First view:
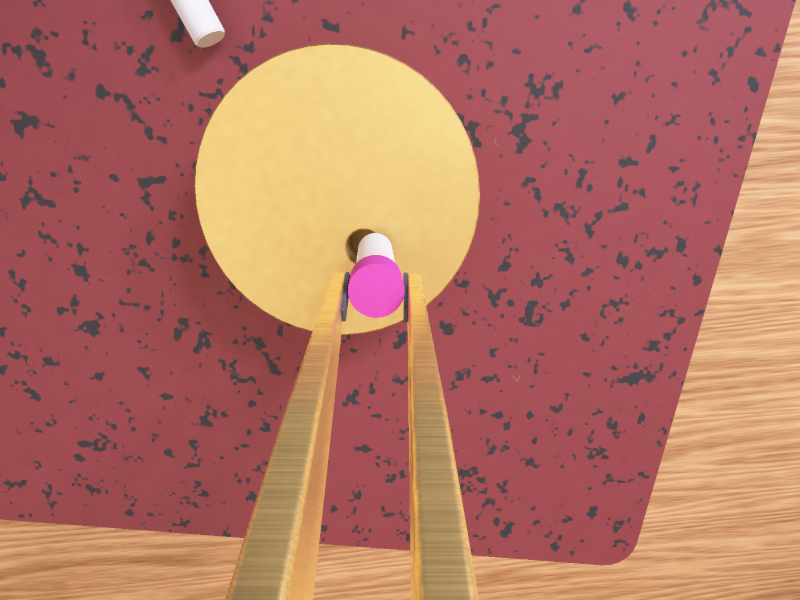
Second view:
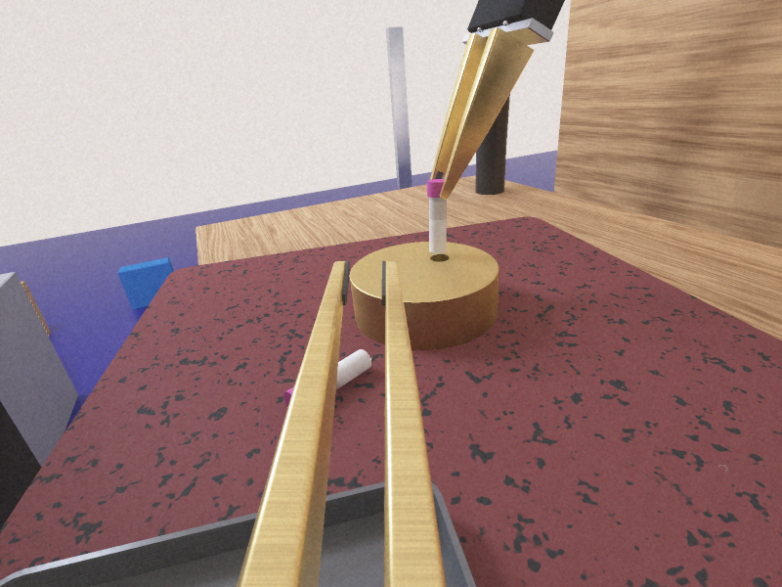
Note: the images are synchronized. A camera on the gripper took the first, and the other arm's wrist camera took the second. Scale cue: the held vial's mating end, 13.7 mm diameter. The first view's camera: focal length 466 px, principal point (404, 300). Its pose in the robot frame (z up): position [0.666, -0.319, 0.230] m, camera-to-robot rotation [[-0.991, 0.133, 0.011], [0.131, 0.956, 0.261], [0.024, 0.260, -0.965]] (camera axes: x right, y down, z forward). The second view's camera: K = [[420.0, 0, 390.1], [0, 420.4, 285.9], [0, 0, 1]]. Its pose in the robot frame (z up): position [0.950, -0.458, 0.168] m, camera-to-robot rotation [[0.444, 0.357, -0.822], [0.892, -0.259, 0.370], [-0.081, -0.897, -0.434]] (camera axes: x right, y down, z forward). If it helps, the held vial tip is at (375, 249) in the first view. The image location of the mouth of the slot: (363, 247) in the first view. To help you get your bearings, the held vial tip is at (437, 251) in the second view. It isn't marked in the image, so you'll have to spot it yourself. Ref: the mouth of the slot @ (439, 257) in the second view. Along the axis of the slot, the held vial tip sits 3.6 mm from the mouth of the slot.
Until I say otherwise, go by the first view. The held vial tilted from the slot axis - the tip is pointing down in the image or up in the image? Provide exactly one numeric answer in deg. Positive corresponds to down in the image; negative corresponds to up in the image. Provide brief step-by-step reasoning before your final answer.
Tip at (375, 249)
50 mm back along its center line: (376, 284)
If it were straight, that would be at (369, 275)
The difference has a component of 9.9 px down in the image
At about 3.24 px/mm, that's 9.9 / 3.24 = 3.1 mm
Its back end leans asin(3.1 / 50) = 4° that way, so its tip points up in the image
Answer: -4
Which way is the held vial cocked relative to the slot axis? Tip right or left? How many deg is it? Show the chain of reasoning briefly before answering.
Tip at (375, 249)
50 mm back along its center line: (376, 284)
If it were straight, that would be at (369, 275)
The difference has a component of 6.8 px right
At about 3.32 px/mm, that's 6.8 / 3.32 = 2.0 mm
Its back end leans asin(2.0 / 50) = 2° that way, so its tip points left
Answer: 2° left
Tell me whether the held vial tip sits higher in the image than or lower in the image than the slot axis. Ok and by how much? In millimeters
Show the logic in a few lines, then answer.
Tip at (375, 249), slot at (363, 247)
Gap along the axis ≈ 3.6 mm
Pushed straight in, it lands at (375, 248)
Its miss has a component of 0.7 px down in the image
Scale that way ≈ 2.42 px/mm
Offset = 0.7 / 2.42 = 0.3 mm
Answer: 0.3 mm lower
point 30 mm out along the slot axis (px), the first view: (358, 260)
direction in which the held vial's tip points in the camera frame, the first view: [-0.07, -0.32, 0.95]
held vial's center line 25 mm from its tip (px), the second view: (437, 221)
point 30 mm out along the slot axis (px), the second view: (438, 221)
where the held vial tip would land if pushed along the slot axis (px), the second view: (437, 255)
